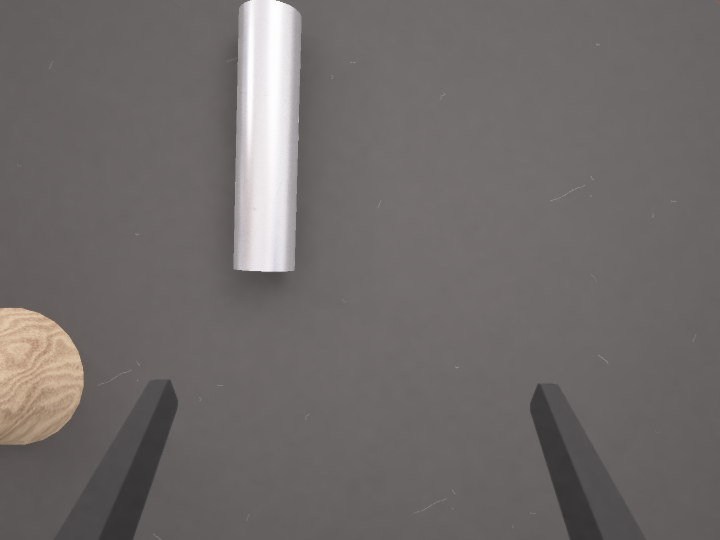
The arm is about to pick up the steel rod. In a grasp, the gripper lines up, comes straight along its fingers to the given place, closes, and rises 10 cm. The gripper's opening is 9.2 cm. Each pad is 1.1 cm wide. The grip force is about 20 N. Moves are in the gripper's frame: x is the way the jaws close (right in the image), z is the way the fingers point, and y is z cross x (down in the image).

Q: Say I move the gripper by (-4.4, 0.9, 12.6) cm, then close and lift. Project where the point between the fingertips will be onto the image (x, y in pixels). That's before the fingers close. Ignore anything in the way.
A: (264, 186)

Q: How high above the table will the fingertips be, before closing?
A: 1.0 cm

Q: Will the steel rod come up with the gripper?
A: Yes.
